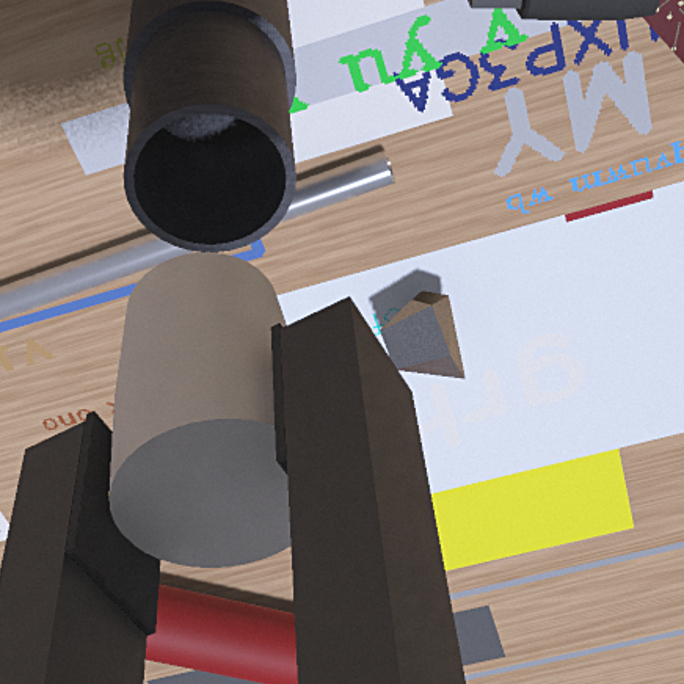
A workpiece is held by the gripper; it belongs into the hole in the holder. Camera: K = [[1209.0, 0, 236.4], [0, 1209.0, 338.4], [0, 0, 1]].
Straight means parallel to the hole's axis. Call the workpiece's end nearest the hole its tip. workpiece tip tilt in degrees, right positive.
-4
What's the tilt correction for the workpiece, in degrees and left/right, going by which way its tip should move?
4° right
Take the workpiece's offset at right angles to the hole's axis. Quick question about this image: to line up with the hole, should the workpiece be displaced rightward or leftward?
It should be displaced rightward.
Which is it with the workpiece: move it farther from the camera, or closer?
Move it farther from the camera, 3.0 mm.
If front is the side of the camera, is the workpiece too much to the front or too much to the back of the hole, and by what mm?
Too much to the front, 3.0 mm.
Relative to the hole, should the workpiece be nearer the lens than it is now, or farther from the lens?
Farther
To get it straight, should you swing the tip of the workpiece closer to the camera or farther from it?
farther
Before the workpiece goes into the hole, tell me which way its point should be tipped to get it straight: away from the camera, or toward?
Away
